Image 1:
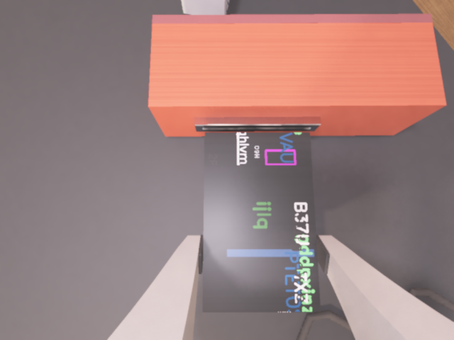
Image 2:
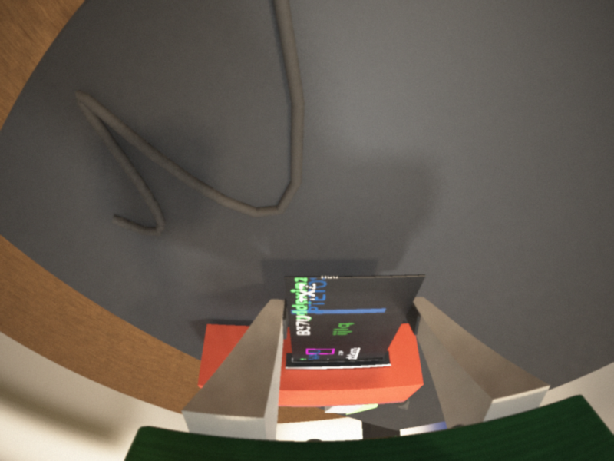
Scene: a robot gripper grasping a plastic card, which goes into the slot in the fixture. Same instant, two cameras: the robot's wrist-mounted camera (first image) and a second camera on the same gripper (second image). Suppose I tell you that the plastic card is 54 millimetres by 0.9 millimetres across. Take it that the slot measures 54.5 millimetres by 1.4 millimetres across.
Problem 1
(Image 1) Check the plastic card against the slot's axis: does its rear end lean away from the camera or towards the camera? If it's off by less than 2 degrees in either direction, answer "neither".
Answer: neither

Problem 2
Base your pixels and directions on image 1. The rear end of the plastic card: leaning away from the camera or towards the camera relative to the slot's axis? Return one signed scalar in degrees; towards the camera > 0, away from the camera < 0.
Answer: 0

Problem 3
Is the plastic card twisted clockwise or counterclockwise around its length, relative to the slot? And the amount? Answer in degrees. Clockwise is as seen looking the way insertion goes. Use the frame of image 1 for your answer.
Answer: 0 degrees
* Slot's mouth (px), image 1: (256, 128)
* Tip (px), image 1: (257, 132)
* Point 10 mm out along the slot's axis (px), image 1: (257, 147)
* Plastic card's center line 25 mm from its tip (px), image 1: (258, 180)
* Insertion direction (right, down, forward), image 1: [0.00, -0.98, 0.20]
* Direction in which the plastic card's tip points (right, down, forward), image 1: [0.00, -0.98, 0.19]
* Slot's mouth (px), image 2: (338, 359)
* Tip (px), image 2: (338, 358)
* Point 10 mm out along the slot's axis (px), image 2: (340, 354)
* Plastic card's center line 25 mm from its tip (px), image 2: (342, 342)
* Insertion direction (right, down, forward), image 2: [0.00, 0.67, 0.74]
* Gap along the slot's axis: 2.2 mm
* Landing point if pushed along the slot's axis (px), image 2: (338, 359)
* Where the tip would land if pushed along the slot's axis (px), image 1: (257, 128)
